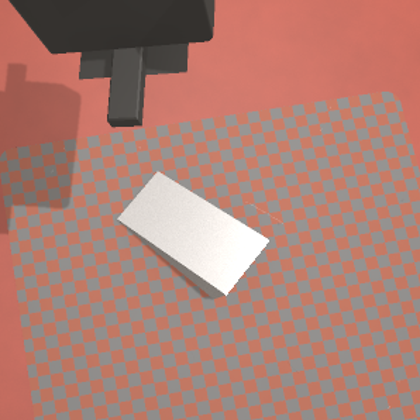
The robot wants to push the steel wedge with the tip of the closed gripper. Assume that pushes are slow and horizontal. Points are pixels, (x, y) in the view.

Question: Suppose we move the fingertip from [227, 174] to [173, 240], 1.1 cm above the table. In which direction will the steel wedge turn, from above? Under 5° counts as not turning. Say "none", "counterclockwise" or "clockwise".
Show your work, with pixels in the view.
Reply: In the view, it goes mostly down.
The center of mass is at [202, 242].
The push's line passes left of the center of mass.
Pushing down, left of the center of mass, turns it counterclockwise.
Answer: counterclockwise
